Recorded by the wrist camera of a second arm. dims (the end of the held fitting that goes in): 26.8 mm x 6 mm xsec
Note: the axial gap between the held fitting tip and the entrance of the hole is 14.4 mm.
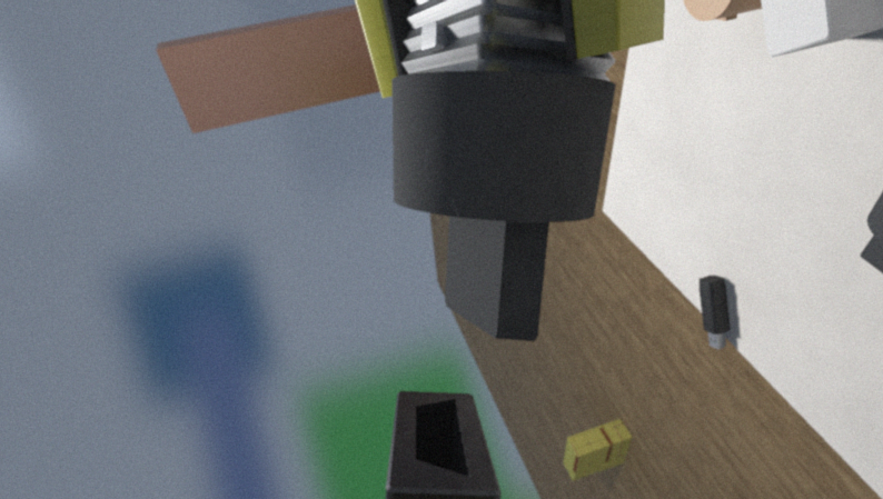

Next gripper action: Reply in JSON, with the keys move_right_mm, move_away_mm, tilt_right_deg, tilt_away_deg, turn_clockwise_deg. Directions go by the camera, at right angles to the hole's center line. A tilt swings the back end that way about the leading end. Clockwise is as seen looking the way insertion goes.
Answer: {"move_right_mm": -6.4, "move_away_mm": -19.5, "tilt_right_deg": -1, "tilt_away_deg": 8, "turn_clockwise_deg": 25}
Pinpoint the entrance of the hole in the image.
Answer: [438, 430]
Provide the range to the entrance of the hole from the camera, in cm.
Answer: 8.7 cm
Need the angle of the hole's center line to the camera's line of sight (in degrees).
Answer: 67
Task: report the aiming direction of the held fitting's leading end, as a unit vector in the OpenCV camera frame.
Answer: [-0.04, 0.97, 0.24]
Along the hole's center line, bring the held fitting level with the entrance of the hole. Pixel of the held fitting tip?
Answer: [477, 392]
